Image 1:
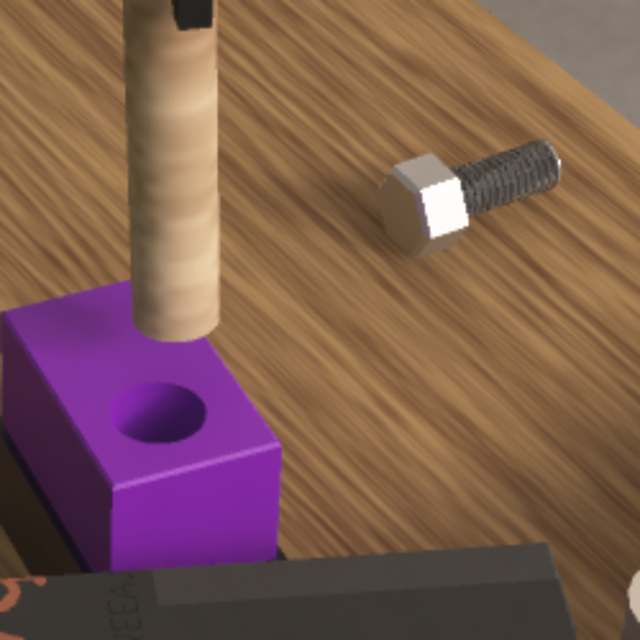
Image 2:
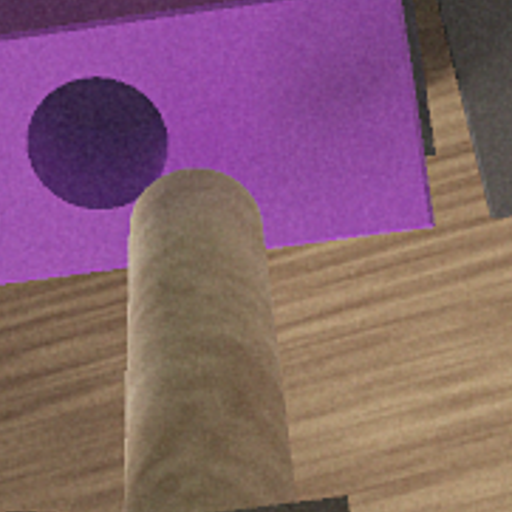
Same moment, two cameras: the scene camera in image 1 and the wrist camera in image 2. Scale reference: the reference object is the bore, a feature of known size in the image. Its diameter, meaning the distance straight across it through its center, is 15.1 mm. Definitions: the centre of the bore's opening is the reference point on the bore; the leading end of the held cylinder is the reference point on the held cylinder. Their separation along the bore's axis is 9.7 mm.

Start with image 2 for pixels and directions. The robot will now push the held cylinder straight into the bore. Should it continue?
Not yet. Swing the held cylinder's back end 3 degrees left, pivoting on its tip. Shift the held cylinder 11.3 mm left and 3.9 mm closer to the camera. Then push it straight in.
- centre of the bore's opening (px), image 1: [157, 412]
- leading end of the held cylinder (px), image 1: [175, 316]
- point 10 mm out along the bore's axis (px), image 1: [158, 361]
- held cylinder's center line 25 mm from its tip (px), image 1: [172, 179]
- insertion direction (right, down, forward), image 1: [0.03, 0.75, 0.67]
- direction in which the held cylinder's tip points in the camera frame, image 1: [0.06, 0.77, 0.63]
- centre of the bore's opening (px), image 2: [97, 143]
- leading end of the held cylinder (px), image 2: [196, 230]
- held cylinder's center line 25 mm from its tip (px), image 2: [201, 338]
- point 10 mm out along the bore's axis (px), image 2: [90, 181]
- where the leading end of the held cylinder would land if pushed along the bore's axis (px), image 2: [198, 192]
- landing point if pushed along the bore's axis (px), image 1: [174, 365]

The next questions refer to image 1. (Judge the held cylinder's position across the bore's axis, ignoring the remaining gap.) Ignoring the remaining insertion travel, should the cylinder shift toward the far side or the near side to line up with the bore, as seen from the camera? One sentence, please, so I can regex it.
It should shift toward the near side.

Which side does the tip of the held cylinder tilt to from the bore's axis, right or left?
right
